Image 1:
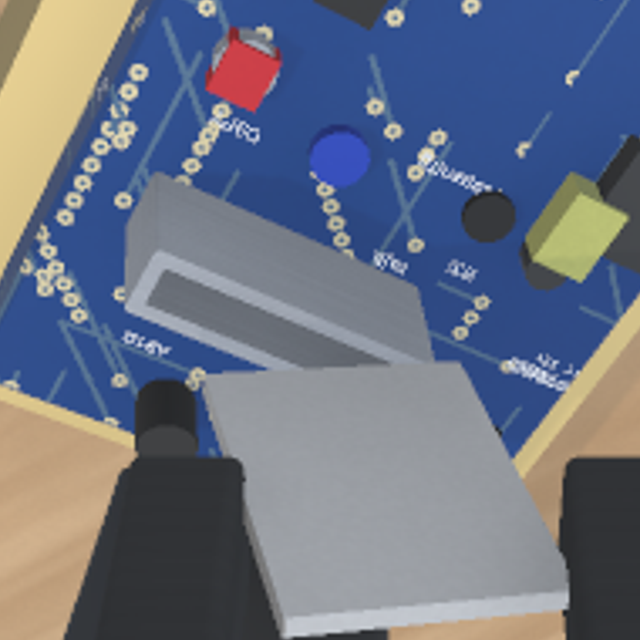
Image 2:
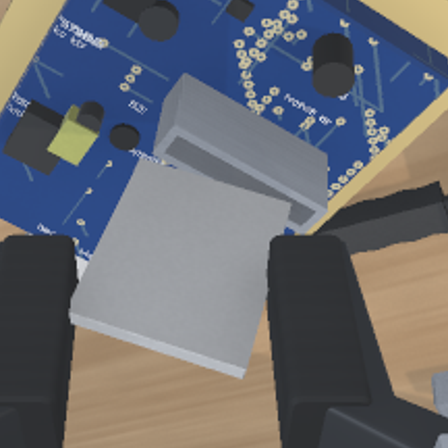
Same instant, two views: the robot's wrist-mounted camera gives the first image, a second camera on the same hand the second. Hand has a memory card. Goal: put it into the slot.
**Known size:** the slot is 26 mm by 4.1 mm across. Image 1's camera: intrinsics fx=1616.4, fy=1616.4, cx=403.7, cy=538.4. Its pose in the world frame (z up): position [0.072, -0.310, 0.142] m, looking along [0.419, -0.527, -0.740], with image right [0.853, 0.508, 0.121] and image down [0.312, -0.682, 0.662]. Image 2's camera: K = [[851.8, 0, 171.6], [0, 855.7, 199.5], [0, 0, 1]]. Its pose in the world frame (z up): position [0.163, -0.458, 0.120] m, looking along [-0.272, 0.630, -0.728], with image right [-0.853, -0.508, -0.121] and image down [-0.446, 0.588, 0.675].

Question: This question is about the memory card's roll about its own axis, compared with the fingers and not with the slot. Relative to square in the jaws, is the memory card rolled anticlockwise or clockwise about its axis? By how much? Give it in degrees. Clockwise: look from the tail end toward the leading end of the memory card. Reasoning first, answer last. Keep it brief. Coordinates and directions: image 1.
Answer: Across its leading end, its midline runs from [202, 382] to [457, 369]
Square in the fingers, that would run from [203, 397] to [458, 354]
So it's rolled about 8° clockwise
Final answer: 8 degrees clockwise
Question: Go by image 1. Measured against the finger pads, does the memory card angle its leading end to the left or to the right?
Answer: Left
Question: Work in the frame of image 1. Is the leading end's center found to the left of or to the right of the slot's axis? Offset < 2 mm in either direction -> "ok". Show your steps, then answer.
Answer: Leading end at [333, 375], slot at [285, 339]
Gap along the axis ≈ 3.2 mm
Pushed straight in, it lands at [329, 355]
Its miss has a component of 42.3 px to the right
Scale that way ≈ 10.88 px/mm
Offset = 42.3 / 10.88 = 3.9 mm
Final answer: Right
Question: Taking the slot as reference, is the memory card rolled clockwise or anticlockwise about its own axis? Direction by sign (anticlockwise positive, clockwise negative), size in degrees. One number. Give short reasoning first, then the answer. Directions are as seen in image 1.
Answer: Across its leading end, its midline runs from [202, 382] to [457, 369]
Matched to the slot, that would run from [216, 338] to [440, 409]
So it's rolled about 23° anticlockwise
Final answer: 23
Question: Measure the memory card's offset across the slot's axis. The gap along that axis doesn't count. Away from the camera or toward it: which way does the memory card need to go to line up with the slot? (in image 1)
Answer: toward
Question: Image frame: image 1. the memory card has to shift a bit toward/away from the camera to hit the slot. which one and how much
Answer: toward, 2.3 mm
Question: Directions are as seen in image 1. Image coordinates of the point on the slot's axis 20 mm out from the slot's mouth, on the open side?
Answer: [301, 478]
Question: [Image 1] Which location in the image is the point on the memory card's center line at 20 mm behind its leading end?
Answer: [392, 515]
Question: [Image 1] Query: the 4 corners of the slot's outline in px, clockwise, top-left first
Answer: [164, 268], [417, 373], [395, 405], [144, 304]
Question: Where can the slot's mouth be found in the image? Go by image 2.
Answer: [241, 182]
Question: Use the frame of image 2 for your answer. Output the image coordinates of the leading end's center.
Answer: [214, 184]
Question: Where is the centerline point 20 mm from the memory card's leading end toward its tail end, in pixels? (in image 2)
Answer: [179, 277]
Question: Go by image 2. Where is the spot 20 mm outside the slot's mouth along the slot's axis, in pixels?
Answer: [232, 277]
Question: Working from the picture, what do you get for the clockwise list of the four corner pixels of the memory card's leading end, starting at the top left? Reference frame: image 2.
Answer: [140, 156], [292, 202], [288, 212], [139, 166]
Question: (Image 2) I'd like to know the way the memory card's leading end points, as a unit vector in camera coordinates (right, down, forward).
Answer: [0.28, -0.65, 0.71]
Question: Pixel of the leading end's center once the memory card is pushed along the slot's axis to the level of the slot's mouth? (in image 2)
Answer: [216, 170]
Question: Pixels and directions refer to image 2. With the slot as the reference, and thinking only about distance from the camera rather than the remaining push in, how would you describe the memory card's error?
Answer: Closer to the camera than the target
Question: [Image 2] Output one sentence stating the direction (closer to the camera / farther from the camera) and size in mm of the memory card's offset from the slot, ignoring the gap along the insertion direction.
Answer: The memory card is 1.9 mm closer to the camera.
